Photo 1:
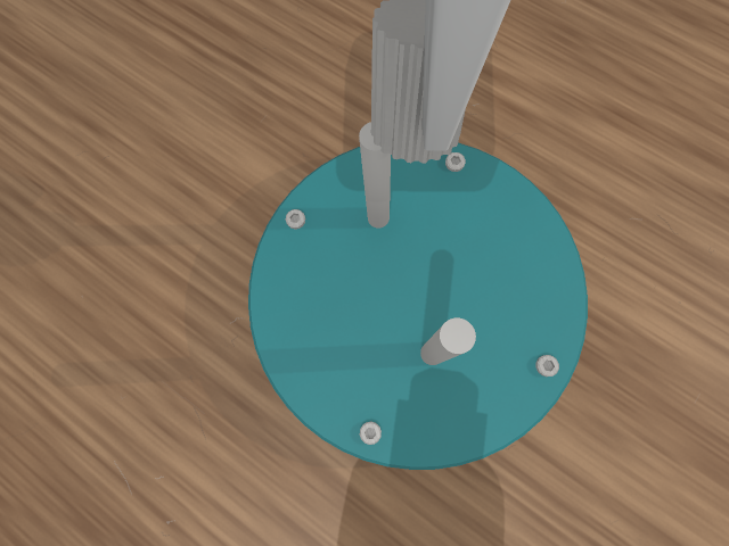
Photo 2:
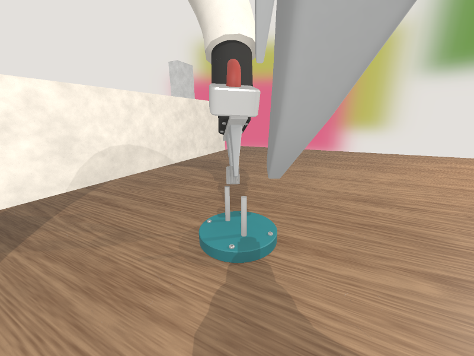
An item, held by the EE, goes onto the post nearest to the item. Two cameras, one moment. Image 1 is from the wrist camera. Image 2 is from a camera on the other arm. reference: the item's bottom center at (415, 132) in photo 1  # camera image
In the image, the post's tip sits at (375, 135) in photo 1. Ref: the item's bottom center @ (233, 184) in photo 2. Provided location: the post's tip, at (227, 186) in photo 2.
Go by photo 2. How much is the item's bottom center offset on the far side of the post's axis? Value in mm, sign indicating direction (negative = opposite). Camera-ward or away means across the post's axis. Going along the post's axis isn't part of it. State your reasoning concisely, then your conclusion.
Photo 2: bottom at (233, 184), post at (227, 186)
Photo 1: bottom at (415, 132), post at (375, 135)
Let g be the gap along the axis, d the offset away from photo 2's camera, and s the offset to the right in photo 2
s ≈ 8.2 mm
In photo 2 it looks 3.0 mm out along the axis: 0.95 g + 0.31 d = 3.0
In photo 1 it looks 0.3 mm out along the axis: 0.49 g + 0.86 d - 0.13 s = 0.3
Solving: g = 3.2 mm, d = -0.3 mm
Answer: -0.3
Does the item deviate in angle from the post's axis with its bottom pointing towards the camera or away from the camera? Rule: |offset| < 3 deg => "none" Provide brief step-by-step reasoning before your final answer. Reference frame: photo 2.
If it were straight, the item would be seen about 72° from end-on
It's seen about 93° from end-on
Its top leans 93 - 72 = 21° away from the camera, so its bottom points towards the camera
Answer: Towards
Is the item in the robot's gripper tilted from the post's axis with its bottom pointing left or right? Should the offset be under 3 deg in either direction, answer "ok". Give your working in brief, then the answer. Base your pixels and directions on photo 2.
Bottom at (233, 184)
20 mm back along its center line: (232, 169)
If it were straight, that would be at (232, 169)
The difference has a component of 0.0 px left
At about 0.75 px/mm, that's 0.0 / 0.75 = 0.0 mm
Its top leans asin(0.0 / 20) = 0° that way
Answer: ok
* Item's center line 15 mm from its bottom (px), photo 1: (422, 64)
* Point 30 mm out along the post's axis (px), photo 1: (370, 33)
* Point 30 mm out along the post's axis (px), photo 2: (226, 164)
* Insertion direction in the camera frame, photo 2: [0.01, 0.96, 0.28]
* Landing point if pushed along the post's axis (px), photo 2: (233, 186)
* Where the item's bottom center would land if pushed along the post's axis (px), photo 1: (414, 140)
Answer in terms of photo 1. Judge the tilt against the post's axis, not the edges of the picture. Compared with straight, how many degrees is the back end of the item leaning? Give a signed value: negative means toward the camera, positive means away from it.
+21°
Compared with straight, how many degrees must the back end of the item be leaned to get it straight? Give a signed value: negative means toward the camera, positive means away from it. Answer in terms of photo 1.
-21°
